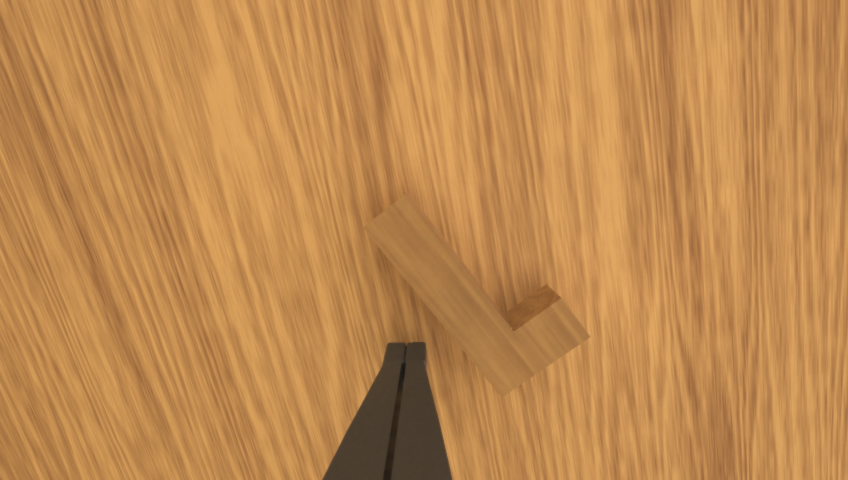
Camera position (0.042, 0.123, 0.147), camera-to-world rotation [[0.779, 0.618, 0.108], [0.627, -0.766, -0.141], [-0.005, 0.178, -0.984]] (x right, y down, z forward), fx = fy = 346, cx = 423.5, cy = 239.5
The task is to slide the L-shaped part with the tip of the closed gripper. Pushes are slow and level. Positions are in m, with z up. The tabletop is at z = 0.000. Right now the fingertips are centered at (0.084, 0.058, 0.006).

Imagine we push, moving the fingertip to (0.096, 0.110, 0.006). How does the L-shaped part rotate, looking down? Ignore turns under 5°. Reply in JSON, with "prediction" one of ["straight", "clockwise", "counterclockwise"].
{"prediction": "counterclockwise"}
